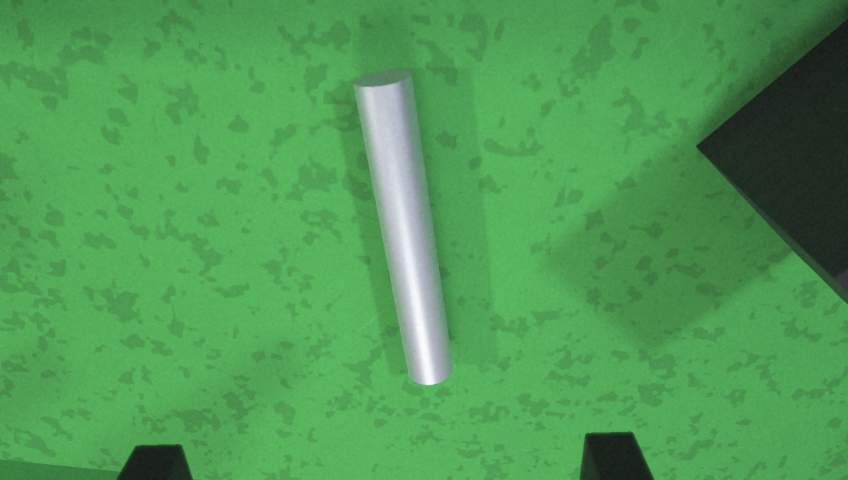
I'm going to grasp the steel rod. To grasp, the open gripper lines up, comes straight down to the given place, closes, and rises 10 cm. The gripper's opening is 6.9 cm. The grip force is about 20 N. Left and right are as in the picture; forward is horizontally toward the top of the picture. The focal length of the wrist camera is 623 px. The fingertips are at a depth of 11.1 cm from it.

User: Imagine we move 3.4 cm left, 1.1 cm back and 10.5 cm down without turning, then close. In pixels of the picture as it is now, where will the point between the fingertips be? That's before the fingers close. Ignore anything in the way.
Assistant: (302, 239)

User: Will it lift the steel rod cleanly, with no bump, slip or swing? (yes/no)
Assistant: no

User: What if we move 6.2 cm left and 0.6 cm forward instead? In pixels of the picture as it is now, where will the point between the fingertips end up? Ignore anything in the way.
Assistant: (26, 452)

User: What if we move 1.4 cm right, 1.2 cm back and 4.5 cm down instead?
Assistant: (451, 358)

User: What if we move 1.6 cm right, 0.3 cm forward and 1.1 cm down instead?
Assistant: (472, 418)

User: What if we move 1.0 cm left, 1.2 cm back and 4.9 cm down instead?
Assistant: (359, 347)
